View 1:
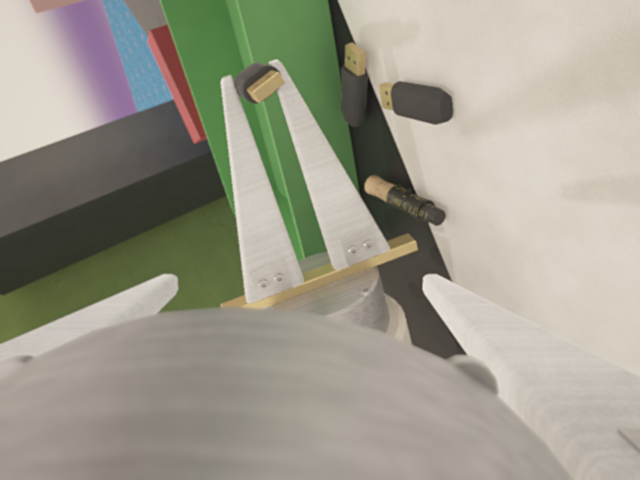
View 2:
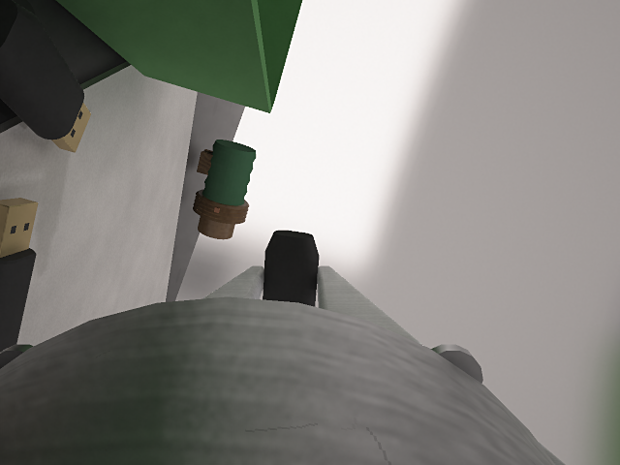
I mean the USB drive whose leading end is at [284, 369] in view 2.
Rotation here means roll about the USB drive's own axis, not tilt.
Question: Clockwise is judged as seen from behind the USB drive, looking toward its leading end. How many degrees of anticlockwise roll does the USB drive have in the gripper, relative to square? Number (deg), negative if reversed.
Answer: -17.5

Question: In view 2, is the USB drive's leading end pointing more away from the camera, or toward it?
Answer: Away

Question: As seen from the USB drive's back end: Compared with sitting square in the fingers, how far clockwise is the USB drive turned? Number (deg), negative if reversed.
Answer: 17.5
